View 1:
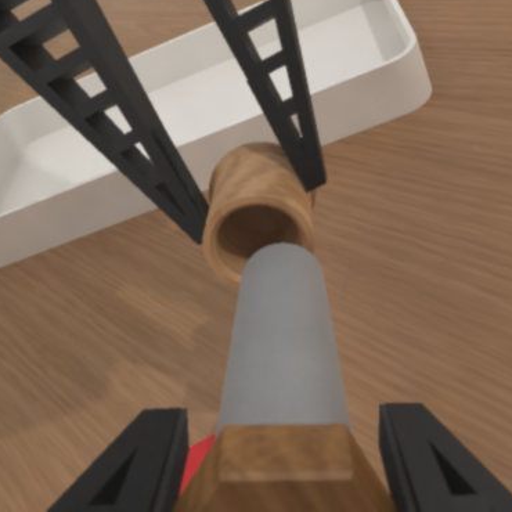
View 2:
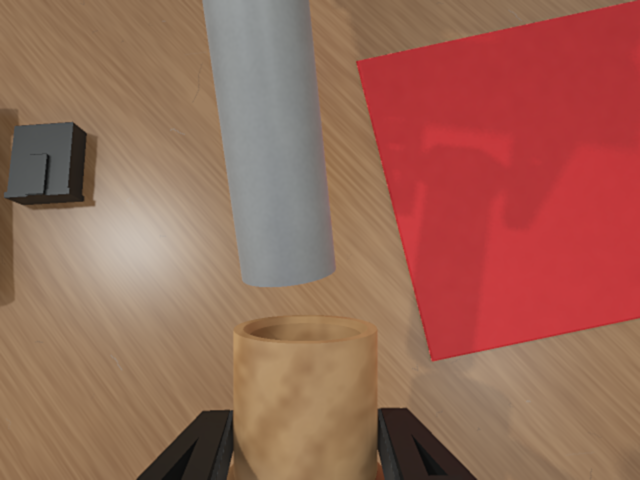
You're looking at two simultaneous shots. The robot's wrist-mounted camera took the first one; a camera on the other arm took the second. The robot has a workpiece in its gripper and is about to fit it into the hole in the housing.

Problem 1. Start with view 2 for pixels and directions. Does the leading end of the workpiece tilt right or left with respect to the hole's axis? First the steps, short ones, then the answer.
Leading end at [289, 272]
30 mm back along its center line: [268, 100]
If it were straight, that would be at [289, 106]
The difference has a component of 19.4 px left
At about 5.75 px/mm, that's 19.4 / 5.75 = 3.4 mm
Its back end leans asin(3.4 / 30) = 7° that way, so its leading end points right
Answer: right

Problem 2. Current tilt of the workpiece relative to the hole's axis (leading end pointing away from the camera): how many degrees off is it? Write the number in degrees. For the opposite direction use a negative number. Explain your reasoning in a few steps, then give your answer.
If it were straight, the workpiece would be seen about 86° from end-on
It's seen about 75° from end-on
Its back end leans 86 - 75 = 11° towards the camera, so its leading end points away from the camera
Answer: 11

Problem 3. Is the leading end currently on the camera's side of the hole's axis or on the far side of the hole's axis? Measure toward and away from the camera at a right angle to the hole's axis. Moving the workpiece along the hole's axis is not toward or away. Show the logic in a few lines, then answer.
View 2: leading end at [289, 272], hole at [305, 326]
View 1: leading end at [282, 282], hole at [258, 245]
Let g be the gap along the axis, d the offset away from view 2's camera, and s the offset to the right in view 2
s ≈ -2.8 mm
In view 2 it looks 9.7 mm out along the axis: 0.98 g + 0.19 d = 9.7
In view 1 it looks 7.1 mm out along the axis: 0.52 g + 0.7 d + 0.48 s = 7.1
Solving: g = 8.8 mm, d = 5.5 mm
Answer: far side
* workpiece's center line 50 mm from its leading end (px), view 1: [284, 437]
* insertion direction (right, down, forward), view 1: [-0.03, -0.43, 0.90]
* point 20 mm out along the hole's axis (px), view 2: [305, 208]
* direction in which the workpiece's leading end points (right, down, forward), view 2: [0.10, 0.98, 0.19]
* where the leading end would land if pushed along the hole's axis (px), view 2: [289, 321]
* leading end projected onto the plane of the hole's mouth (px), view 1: [282, 259]
